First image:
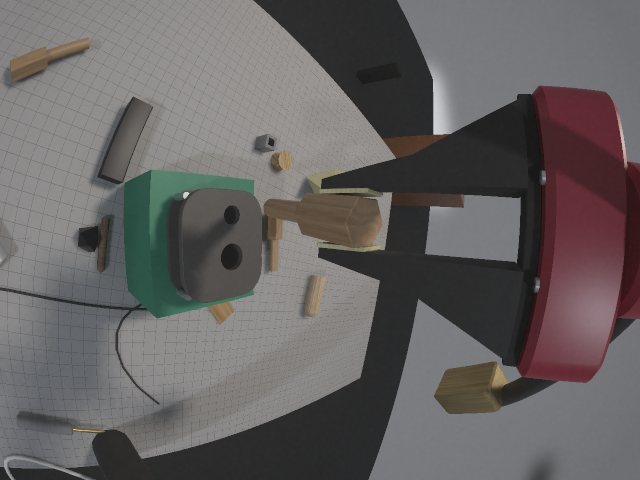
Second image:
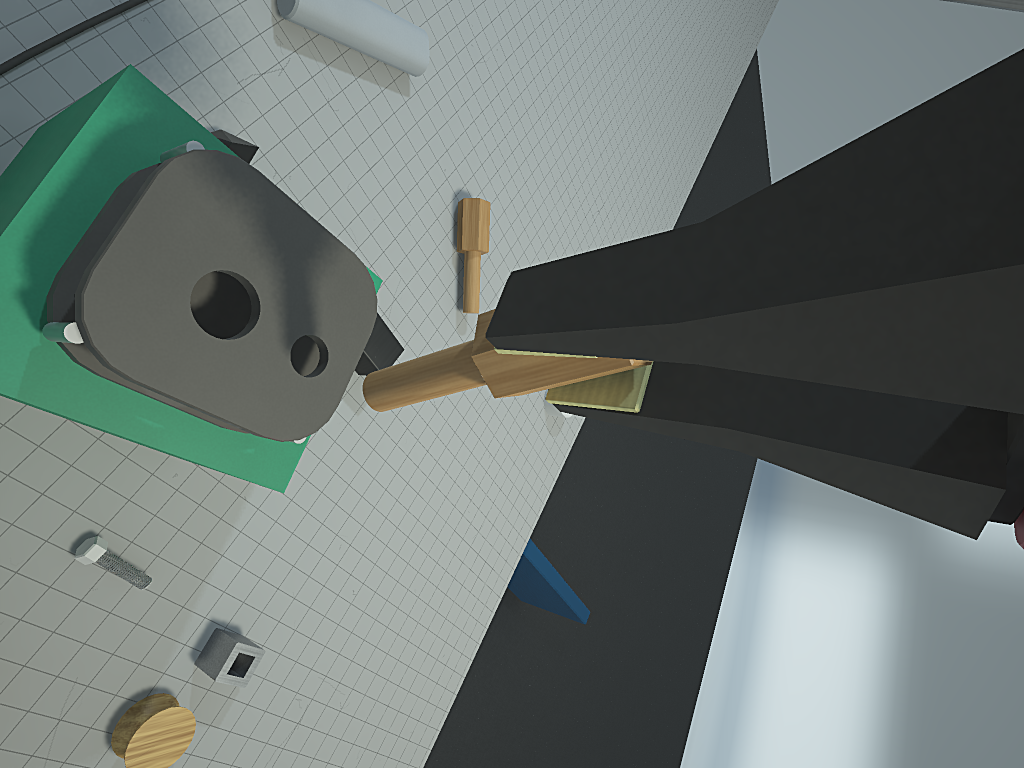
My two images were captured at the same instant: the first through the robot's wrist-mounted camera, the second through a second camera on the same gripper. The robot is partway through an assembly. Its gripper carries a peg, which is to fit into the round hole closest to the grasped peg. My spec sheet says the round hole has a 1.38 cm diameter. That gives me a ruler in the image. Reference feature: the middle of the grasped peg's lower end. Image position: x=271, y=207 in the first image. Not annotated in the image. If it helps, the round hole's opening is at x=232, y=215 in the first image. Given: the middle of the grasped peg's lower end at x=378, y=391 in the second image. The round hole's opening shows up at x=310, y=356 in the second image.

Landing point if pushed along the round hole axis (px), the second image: x=312, y=383
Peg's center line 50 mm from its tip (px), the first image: x=320, y=215
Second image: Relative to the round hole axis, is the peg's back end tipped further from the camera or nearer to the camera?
Further
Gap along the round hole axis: 32.7 mm
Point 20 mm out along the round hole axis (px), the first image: x=249, y=215
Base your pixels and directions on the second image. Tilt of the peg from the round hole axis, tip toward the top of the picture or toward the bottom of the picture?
Down
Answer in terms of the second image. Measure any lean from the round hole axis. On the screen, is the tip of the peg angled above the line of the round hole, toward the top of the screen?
No
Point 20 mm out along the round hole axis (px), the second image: x=349, y=358
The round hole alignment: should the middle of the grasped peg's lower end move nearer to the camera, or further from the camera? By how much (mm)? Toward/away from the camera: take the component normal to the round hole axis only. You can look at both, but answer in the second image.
Nearer, 1.7 mm
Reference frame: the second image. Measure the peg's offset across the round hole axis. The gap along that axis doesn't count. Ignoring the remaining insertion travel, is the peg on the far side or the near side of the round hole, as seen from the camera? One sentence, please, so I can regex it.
It is on the far side.
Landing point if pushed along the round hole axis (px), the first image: x=240, y=208
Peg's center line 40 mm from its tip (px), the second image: x=487, y=360
